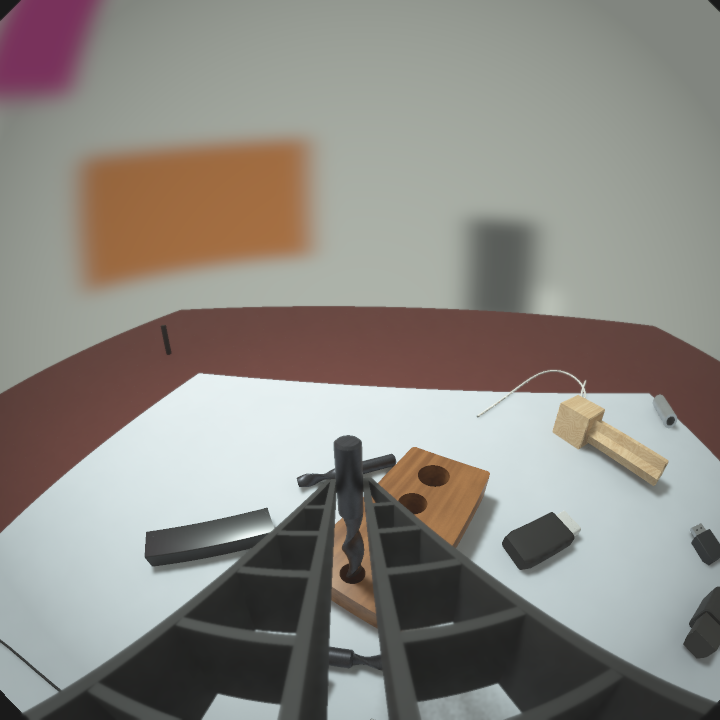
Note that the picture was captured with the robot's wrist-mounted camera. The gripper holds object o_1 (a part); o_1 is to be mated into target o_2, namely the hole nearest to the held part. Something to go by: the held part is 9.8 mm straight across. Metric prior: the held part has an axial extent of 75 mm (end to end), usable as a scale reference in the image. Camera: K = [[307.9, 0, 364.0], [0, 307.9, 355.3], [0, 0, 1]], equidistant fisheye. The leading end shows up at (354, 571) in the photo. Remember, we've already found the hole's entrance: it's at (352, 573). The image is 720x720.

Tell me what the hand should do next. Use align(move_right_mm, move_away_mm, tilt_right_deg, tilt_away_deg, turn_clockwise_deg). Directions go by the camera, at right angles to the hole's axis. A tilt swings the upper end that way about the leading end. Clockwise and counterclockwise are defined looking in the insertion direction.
align(-0.9, 0.1, -1, -6, 0)
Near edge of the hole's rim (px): (353, 583)
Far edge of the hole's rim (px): (351, 563)
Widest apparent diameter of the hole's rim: 26 px
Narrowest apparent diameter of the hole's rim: 21 px
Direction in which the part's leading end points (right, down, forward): [0.01, 0.97, 0.25]
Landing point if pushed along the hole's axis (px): (354, 573)
